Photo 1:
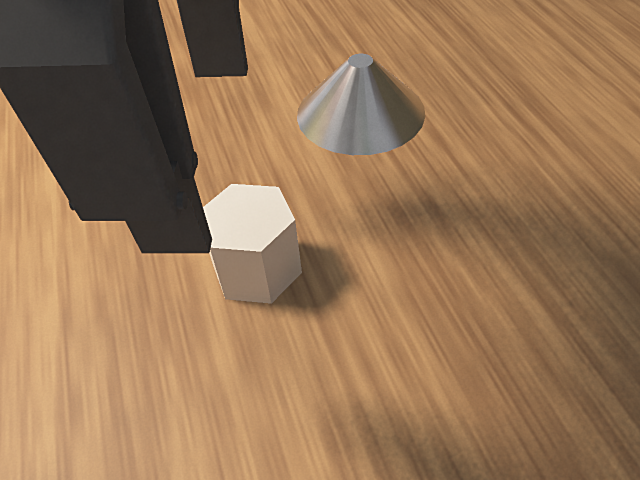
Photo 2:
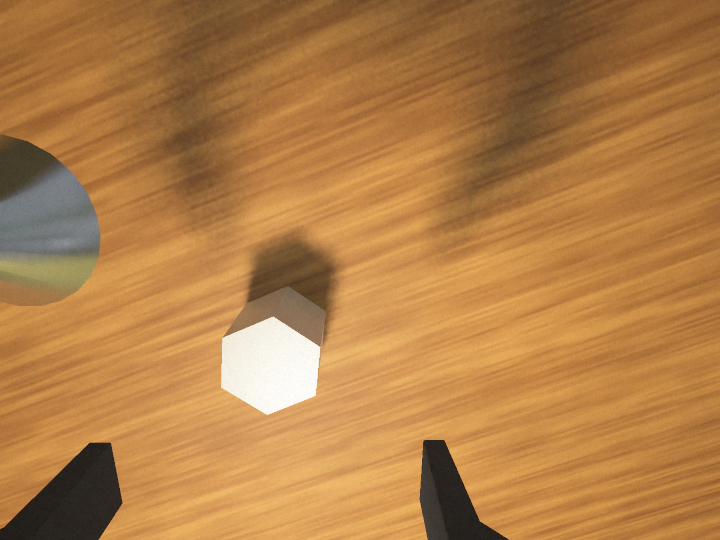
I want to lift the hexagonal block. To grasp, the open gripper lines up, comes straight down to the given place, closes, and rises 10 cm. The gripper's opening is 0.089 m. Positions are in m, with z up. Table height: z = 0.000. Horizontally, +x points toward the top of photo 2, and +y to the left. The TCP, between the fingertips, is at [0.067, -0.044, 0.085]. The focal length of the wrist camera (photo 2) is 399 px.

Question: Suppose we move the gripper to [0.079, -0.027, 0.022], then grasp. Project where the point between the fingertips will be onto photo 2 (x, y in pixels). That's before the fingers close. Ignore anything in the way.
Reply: [258, 340]

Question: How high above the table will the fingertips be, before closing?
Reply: 0.022 m

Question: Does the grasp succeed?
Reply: Yes.
